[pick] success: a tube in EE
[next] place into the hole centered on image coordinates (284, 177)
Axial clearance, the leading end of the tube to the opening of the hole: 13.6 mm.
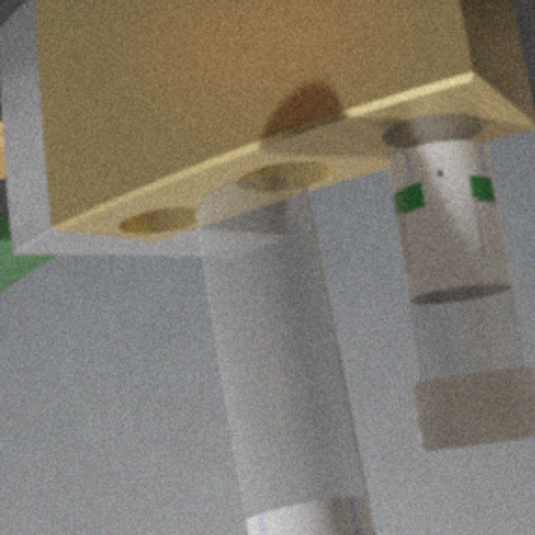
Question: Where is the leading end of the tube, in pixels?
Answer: (252, 200)
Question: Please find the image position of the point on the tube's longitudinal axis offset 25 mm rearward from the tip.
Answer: (274, 330)
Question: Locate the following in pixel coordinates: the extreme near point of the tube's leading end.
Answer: (247, 176)
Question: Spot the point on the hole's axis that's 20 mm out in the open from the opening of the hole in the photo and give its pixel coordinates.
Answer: (297, 265)
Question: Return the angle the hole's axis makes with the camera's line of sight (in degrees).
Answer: 73°
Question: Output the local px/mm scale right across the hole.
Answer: 4.7
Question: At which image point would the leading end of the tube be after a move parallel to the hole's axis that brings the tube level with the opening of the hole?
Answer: (243, 130)
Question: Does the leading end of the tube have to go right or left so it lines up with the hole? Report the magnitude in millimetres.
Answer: Right, 6.8 mm
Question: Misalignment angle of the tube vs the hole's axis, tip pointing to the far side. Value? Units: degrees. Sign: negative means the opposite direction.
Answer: 11
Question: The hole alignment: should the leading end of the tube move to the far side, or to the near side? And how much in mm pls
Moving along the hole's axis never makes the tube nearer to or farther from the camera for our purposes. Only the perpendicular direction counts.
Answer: Far side, 32.3 mm
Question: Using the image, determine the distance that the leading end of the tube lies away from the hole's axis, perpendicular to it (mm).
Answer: 33.0 mm
